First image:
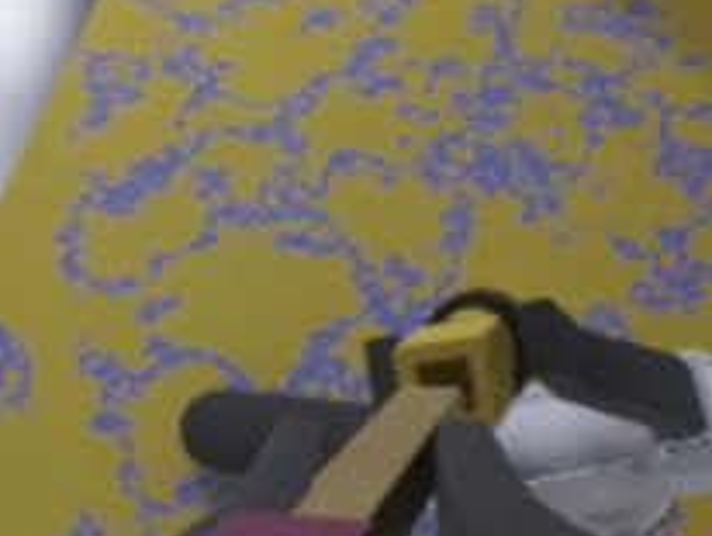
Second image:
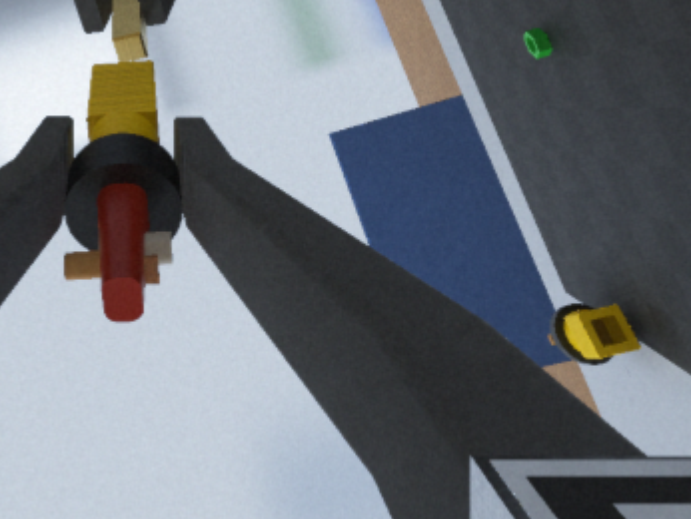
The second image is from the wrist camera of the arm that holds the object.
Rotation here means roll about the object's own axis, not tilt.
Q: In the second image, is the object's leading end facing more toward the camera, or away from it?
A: Away
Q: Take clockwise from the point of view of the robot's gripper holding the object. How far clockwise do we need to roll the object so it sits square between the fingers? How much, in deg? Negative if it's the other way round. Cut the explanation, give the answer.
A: 5
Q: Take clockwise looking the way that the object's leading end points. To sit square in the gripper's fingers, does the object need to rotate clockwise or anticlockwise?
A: Clockwise
